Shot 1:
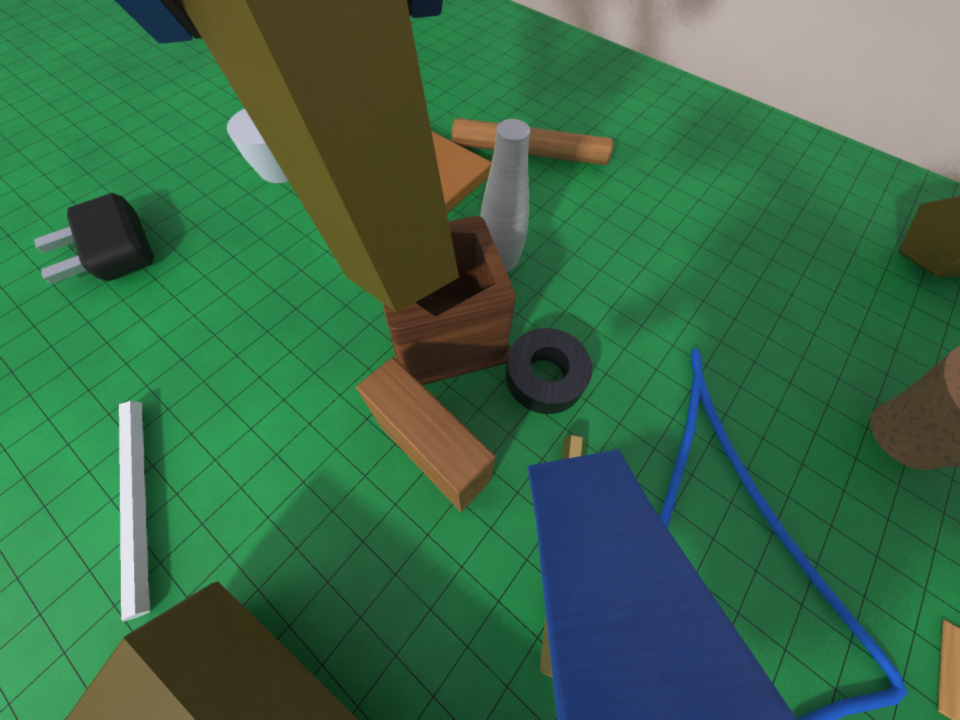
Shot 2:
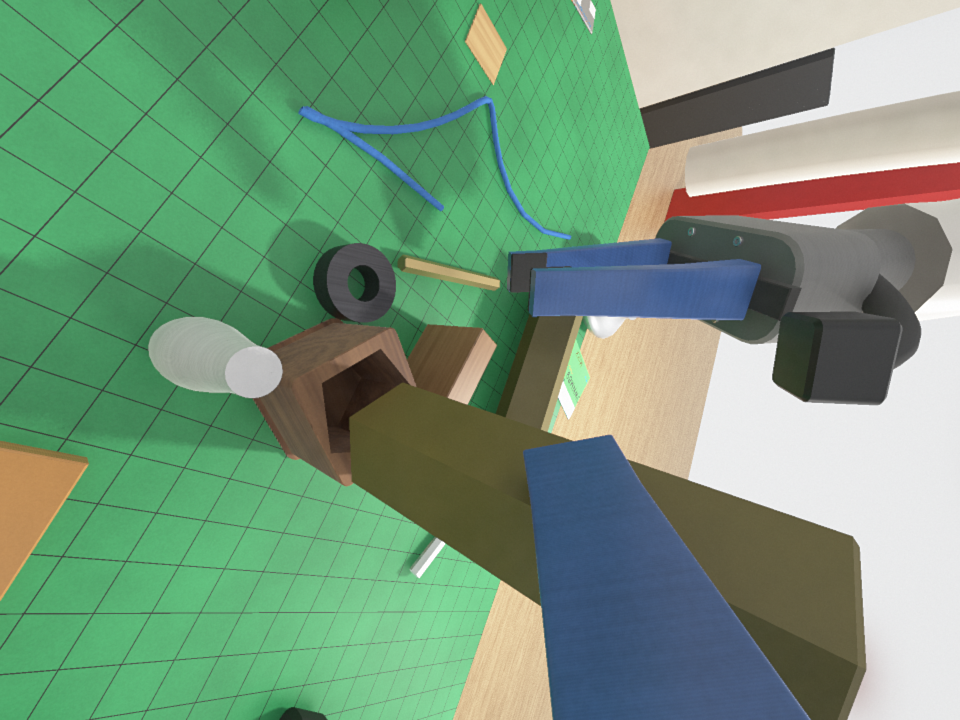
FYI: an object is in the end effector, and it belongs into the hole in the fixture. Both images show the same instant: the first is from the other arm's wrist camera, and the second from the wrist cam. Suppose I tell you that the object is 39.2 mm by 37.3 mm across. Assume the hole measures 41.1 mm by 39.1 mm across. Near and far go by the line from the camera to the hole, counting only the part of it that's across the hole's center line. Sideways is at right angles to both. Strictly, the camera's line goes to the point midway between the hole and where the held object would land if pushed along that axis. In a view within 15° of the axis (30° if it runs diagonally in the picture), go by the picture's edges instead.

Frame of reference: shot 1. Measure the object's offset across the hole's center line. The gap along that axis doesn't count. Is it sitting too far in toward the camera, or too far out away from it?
Too far in toward the camera

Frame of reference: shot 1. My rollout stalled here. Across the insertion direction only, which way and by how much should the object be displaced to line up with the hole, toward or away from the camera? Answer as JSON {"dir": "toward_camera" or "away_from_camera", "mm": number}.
{"dir": "away_from_camera", "mm": 0.7}

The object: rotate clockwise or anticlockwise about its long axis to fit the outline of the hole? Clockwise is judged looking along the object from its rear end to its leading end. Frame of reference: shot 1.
Anticlockwise

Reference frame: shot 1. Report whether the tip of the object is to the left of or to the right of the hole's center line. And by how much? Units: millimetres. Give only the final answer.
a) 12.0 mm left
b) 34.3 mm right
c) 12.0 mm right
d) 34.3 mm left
a

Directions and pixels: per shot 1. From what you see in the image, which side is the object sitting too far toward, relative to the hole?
The left

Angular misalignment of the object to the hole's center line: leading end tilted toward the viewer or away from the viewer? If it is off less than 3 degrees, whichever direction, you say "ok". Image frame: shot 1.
ok
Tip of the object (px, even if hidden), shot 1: (405, 264)
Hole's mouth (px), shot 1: (439, 267)
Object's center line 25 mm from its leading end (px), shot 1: (385, 210)
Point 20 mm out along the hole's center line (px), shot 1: (435, 225)
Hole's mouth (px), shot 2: (370, 405)
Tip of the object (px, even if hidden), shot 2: (387, 434)
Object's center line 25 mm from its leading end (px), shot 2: (434, 456)
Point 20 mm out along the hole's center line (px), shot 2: (403, 416)
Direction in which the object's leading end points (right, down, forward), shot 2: [-0.78, -0.19, 0.60]
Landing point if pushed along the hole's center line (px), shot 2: (380, 431)
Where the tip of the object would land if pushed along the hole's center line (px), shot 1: (407, 273)

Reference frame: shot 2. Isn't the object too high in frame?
No

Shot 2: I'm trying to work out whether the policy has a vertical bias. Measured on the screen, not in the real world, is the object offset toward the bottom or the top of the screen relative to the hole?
Bottom
